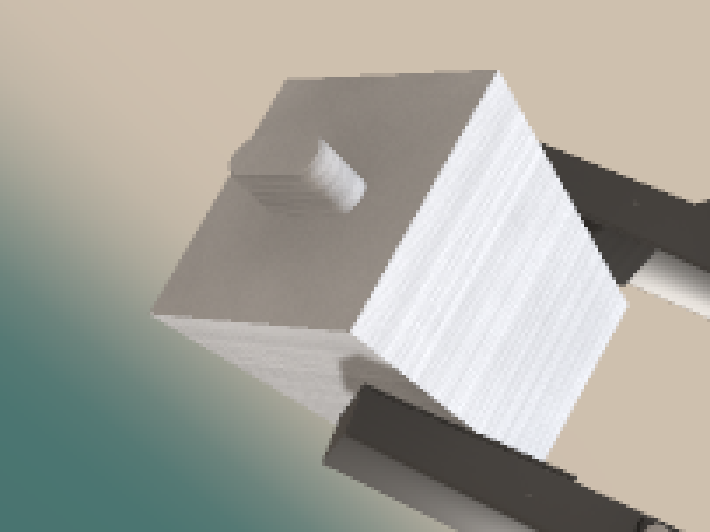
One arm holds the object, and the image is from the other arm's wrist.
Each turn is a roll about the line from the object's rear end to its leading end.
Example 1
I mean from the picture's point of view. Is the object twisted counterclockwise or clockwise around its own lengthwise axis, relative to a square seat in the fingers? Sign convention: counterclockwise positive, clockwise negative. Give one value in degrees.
-11
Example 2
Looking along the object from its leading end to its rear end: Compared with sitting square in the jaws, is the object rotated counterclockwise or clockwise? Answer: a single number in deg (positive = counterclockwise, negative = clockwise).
-11
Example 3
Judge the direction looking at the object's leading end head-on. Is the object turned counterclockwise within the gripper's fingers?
No
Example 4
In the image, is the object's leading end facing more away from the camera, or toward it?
Toward
